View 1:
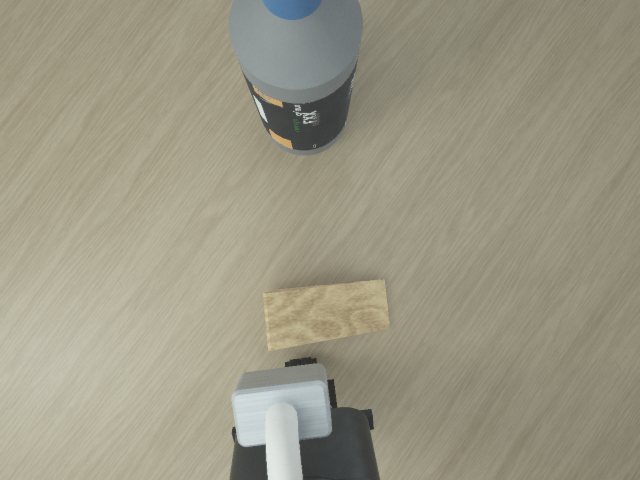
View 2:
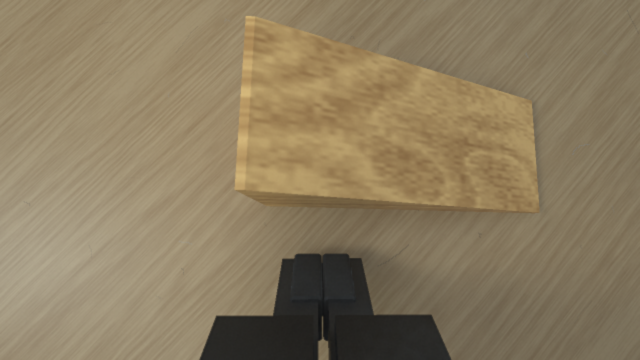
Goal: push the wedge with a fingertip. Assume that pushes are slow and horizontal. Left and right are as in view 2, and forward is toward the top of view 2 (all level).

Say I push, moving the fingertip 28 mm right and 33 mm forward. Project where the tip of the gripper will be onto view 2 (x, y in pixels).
(409, 165)

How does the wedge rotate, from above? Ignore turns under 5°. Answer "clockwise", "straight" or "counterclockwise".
counterclockwise
